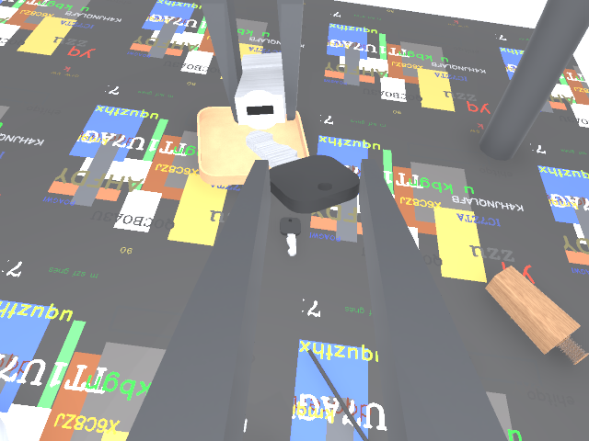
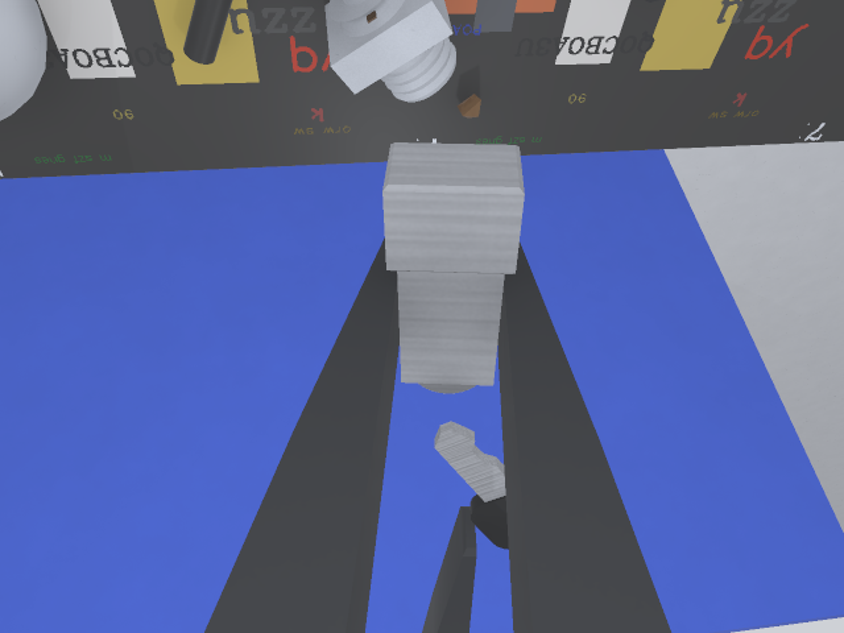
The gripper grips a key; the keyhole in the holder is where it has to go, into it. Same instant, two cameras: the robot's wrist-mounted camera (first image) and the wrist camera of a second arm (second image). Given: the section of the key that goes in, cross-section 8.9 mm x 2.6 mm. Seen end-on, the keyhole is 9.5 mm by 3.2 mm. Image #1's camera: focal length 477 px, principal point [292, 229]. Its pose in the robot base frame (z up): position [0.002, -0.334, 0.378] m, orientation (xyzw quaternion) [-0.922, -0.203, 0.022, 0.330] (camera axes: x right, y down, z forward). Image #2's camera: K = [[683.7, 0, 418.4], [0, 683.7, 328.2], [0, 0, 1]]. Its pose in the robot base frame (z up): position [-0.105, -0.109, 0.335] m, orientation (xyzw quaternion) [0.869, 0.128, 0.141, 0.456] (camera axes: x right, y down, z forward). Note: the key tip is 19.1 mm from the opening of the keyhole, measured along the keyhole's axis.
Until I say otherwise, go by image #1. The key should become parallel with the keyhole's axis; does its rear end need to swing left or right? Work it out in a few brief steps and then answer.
Leading end at [254, 134]
30 mm back along its center line: [301, 172]
If it were straight, that would be at [243, 185]
The difference has a component of 53.5 px right
At about 3.64 px/mm, that's 53.5 / 3.64 = 14.7 mm
Its rear end leans asin(14.7 / 30) = 29° that way, so its leading end points left
=> left
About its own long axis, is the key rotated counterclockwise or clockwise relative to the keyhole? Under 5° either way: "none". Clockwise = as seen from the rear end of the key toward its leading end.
none
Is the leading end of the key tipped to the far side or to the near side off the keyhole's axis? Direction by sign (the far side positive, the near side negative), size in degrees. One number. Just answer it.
12
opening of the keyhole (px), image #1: [260, 110]
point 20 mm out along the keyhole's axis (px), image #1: [254, 136]
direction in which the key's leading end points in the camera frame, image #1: [-0.49, -0.50, 0.72]
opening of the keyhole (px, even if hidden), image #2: [447, 363]
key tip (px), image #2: [445, 428]
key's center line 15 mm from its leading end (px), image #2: [480, 466]
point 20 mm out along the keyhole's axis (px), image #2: [445, 430]
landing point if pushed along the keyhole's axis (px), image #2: [447, 364]
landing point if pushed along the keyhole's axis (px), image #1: [260, 109]
